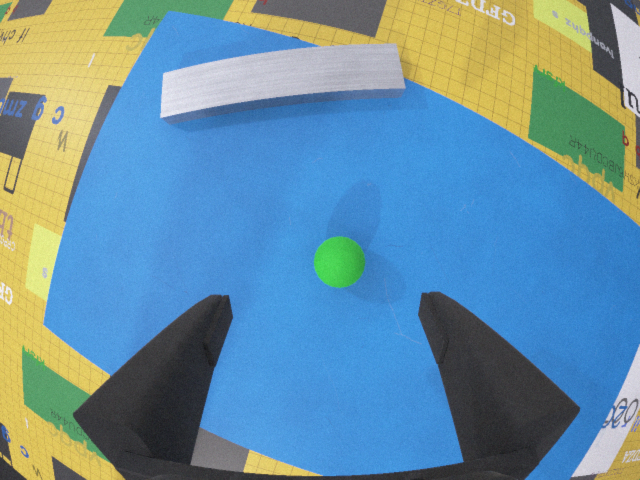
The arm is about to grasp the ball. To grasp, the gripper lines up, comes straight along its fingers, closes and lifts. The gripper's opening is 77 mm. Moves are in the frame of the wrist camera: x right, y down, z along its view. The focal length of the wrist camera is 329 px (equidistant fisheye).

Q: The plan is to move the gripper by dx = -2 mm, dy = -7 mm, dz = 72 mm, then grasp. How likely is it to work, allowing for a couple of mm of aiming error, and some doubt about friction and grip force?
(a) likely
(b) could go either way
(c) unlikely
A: b
